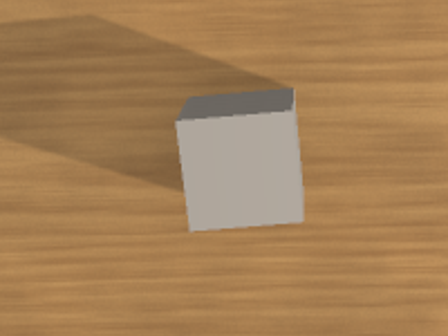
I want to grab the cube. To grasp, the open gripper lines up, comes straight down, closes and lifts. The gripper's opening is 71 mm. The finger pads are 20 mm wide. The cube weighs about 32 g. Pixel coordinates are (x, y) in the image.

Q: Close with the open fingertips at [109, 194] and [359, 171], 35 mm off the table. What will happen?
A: The fingers miss it, and close on air.
